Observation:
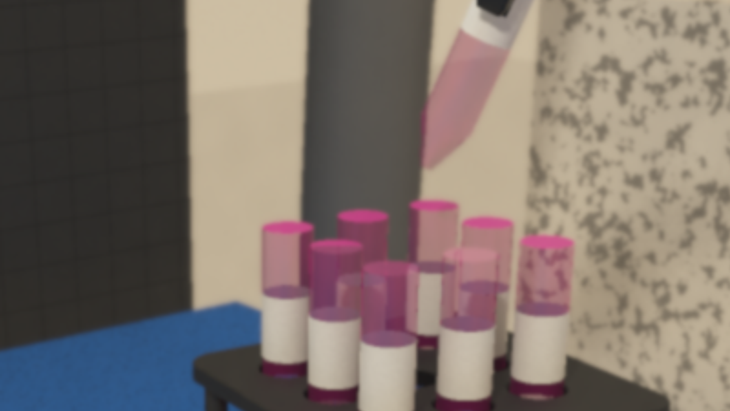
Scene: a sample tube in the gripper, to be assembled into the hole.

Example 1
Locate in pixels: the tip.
(426, 167)

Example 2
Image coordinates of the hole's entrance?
(409, 377)

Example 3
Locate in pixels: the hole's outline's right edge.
(438, 378)

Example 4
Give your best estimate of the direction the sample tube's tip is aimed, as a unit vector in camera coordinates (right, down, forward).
[-0.35, 0.81, 0.47]

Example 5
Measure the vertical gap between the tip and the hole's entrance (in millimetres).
42.3 mm

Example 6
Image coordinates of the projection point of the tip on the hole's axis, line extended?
(416, 172)

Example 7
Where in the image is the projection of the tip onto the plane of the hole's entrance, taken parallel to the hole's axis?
(418, 370)

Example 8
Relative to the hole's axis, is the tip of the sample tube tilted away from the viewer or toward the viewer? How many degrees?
away, 5°

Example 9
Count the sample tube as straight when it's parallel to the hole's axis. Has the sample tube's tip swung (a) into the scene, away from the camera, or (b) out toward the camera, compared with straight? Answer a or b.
a

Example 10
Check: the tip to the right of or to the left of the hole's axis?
right

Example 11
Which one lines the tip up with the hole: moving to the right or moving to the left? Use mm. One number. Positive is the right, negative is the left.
-1.9

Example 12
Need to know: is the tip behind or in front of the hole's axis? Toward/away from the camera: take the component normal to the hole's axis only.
behind

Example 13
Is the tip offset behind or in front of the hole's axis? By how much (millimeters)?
behind, 4.5 mm

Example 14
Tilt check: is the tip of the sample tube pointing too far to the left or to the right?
left

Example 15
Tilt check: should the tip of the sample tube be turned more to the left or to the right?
right

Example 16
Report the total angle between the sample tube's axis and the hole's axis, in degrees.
23°
